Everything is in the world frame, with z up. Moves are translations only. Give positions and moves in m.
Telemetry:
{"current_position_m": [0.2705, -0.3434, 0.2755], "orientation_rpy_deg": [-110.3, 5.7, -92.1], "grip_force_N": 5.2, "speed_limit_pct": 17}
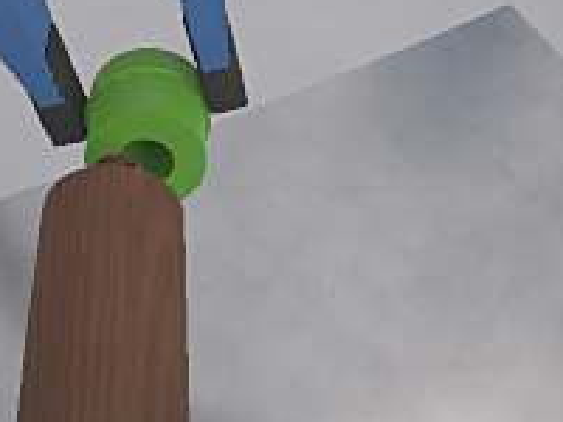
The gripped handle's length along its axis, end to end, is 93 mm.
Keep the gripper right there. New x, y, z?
[0.2705, -0.3434, 0.2755]
